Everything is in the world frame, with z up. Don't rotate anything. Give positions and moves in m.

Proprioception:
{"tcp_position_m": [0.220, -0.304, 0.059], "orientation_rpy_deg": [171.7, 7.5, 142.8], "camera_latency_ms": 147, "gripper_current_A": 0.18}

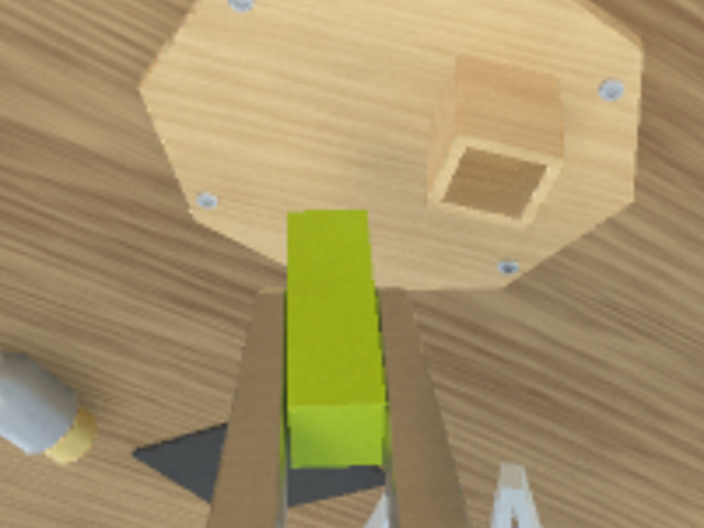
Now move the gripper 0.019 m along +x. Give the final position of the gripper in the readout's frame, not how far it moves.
[0.239, -0.304, 0.059]
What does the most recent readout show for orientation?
[171.7, 7.5, 142.8]
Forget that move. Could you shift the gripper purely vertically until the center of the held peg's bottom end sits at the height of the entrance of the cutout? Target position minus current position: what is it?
[0.000, 0.000, -0.017]
